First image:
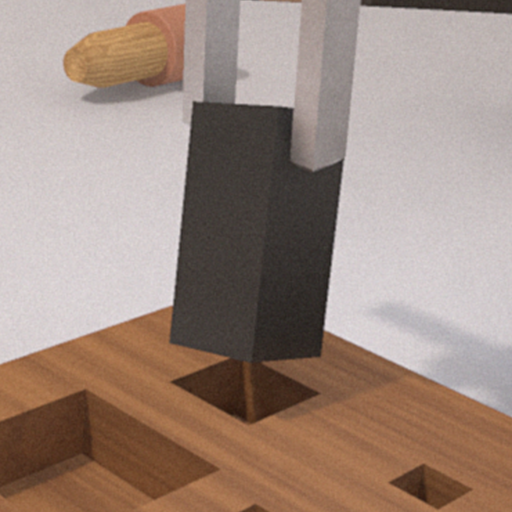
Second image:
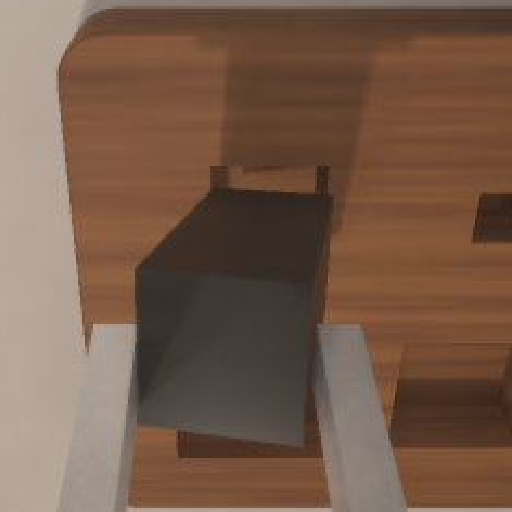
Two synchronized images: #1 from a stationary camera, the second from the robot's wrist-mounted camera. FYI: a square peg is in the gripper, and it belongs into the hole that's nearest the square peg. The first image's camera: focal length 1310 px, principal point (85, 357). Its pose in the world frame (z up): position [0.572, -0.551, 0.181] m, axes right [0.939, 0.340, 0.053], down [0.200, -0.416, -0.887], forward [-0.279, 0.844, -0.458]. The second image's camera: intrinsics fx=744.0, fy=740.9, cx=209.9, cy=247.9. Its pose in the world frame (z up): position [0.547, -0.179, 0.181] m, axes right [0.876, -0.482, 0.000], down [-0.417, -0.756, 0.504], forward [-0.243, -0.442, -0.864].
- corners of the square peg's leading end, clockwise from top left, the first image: (168, 343), (239, 338), (321, 357), (251, 363)
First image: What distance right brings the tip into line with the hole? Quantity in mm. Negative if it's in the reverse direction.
+1
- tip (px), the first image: (244, 350)
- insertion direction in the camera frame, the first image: [-0.05, 0.89, 0.46]
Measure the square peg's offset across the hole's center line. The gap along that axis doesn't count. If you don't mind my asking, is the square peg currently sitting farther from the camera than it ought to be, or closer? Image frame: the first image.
closer
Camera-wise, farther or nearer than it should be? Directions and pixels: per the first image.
Nearer
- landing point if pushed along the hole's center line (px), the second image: (266, 225)
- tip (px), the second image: (270, 248)
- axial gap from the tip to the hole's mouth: 11 mm
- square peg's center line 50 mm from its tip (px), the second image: (231, 333)
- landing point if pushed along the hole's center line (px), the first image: (240, 389)
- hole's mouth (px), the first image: (245, 387)
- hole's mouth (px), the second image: (267, 218)
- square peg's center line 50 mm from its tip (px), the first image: (266, 148)
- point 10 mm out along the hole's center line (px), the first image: (249, 352)
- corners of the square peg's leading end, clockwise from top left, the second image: (213, 187), (333, 195), (325, 308), (211, 297)
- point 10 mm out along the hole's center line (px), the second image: (270, 239)
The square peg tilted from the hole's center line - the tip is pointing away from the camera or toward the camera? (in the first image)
toward
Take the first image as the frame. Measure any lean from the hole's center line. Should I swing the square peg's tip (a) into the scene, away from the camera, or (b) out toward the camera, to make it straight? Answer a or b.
a
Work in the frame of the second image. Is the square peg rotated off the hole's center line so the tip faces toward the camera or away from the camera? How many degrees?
away, 15°
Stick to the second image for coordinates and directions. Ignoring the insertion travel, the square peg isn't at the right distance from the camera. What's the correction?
Bring it closer to the camera.
